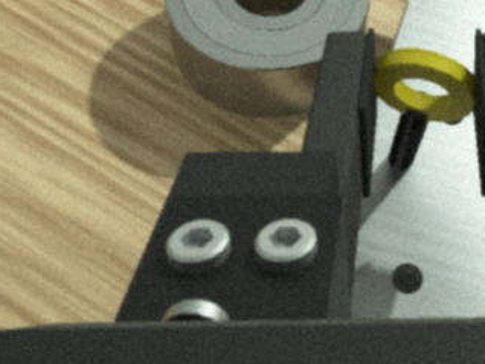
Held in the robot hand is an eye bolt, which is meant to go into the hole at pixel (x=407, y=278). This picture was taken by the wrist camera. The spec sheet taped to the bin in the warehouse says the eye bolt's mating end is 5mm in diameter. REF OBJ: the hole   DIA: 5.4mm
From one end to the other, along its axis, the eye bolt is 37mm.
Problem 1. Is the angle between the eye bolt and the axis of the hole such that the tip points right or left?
Left
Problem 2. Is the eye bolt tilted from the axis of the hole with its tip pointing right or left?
Left
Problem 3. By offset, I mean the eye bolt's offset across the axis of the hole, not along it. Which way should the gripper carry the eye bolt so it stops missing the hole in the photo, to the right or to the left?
It should carry it to the right.
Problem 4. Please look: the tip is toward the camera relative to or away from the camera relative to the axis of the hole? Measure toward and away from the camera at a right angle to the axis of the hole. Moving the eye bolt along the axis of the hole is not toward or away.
Away
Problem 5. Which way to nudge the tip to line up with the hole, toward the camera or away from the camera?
Toward
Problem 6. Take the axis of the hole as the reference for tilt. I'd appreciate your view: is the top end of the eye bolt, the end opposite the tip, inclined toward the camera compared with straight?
Yes
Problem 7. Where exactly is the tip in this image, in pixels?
(400, 159)
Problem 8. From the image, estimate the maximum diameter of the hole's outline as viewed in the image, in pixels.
32 px
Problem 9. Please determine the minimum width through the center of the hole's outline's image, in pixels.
30 px
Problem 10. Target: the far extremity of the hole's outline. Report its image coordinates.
(411, 263)
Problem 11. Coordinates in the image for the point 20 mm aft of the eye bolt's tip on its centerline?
(417, 110)
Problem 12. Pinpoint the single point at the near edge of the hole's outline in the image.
(403, 293)
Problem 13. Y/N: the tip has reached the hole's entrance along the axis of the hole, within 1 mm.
Yes
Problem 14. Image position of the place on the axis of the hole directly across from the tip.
(408, 277)
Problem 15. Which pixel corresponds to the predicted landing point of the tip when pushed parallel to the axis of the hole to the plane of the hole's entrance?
(400, 160)
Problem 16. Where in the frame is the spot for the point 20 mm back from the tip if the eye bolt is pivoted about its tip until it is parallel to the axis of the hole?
(415, 101)
